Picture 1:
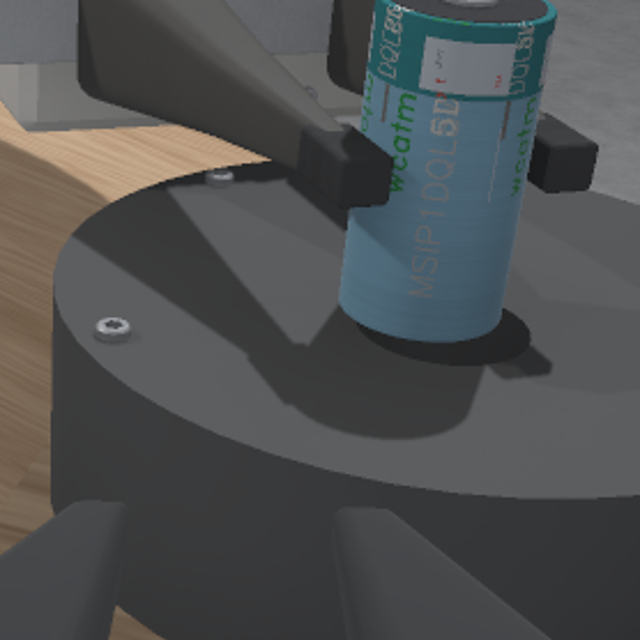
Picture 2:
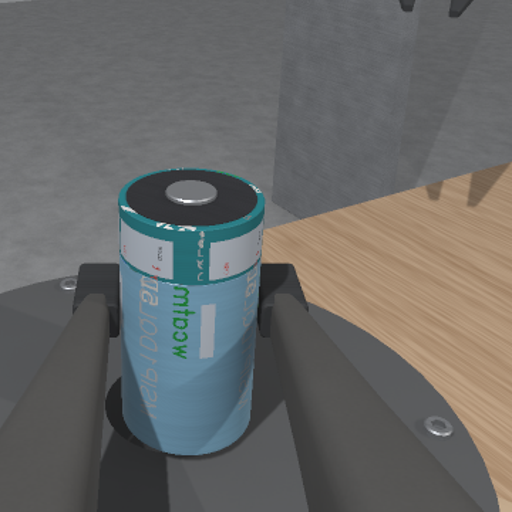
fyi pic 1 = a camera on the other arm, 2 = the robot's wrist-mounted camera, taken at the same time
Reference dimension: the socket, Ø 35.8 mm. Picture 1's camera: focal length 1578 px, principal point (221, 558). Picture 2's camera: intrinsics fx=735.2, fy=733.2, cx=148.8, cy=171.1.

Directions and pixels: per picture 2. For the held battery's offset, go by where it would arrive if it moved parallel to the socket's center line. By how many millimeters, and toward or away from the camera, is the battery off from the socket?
4.5 mm toward the camera.
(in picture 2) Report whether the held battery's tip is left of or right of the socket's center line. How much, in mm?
right, 3.6 mm
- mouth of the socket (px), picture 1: (442, 325)
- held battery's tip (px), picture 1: (419, 307)
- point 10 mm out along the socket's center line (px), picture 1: (450, 280)
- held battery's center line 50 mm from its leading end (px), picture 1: (457, 60)
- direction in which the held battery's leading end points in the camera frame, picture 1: [-0.07, 0.83, 0.55]
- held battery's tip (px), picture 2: (186, 408)
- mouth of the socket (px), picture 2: (172, 403)
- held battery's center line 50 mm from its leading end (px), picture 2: (190, 238)
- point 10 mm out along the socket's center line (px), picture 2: (172, 372)
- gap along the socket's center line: 2.2 mm
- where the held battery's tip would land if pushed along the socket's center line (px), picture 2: (185, 415)
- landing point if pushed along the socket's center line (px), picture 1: (417, 317)
